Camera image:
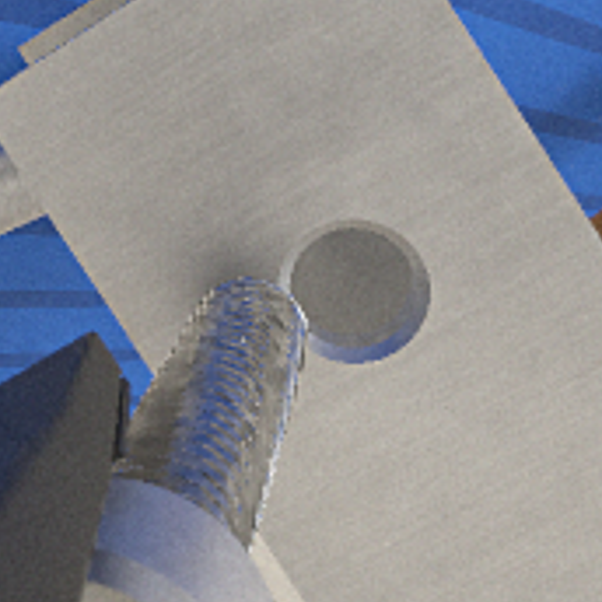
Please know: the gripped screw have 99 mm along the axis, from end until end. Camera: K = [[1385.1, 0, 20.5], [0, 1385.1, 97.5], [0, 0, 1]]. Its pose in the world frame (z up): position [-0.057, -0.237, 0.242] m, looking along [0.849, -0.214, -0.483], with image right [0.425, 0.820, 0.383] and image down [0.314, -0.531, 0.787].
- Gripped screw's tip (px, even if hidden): [251, 332]
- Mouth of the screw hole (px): [353, 292]
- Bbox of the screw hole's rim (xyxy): [290, 231, 417, 351]
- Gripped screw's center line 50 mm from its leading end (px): [192, 466]
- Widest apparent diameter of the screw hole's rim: 128 px
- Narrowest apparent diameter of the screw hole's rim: 120 px
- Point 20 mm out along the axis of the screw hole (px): [365, 339]
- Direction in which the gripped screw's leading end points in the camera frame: [0.28, -0.11, 0.95]
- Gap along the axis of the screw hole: 2.0 mm
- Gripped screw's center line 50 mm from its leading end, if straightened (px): [253, 489]
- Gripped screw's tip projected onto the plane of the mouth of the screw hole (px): [251, 328]
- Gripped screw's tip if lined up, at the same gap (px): [354, 296]
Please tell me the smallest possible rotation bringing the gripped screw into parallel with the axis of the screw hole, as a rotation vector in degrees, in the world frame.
[-2, 6, -4]
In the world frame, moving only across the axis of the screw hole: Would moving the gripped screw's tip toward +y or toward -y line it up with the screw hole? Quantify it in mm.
+y, 14.3 mm
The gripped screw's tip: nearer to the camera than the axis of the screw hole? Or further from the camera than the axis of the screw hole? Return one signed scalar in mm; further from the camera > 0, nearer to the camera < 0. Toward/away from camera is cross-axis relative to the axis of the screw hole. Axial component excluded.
3.6
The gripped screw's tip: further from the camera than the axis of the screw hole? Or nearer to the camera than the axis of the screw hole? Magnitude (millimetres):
Further, 3.6 mm
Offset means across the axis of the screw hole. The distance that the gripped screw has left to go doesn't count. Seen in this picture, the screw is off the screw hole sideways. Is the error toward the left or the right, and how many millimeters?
Toward the left, 14.1 mm
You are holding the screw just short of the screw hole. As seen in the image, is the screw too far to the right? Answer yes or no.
No
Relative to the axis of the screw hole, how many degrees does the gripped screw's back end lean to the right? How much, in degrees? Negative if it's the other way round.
-7
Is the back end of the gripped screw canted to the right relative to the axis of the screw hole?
No
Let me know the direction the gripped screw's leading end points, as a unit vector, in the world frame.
[0.89, 0.08, -0.44]
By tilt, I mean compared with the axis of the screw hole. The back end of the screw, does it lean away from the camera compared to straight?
No
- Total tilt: 7°
